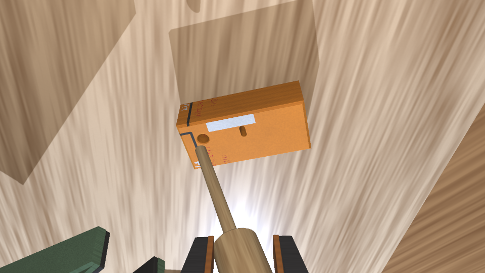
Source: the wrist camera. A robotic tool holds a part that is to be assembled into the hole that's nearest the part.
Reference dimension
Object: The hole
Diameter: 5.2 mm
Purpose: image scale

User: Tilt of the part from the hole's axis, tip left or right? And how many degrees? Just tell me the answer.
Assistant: Left, 17 deg

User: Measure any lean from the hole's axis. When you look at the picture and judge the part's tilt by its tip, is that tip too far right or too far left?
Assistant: The tip is too far left.

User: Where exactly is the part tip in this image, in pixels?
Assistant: [200, 149]

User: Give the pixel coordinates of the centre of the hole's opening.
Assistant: [203, 139]

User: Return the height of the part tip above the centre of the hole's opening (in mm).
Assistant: 7.2 mm

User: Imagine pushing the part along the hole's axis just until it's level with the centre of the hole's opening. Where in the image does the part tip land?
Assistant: [201, 139]

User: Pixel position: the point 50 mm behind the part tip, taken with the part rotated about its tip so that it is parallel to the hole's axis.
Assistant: [188, 249]
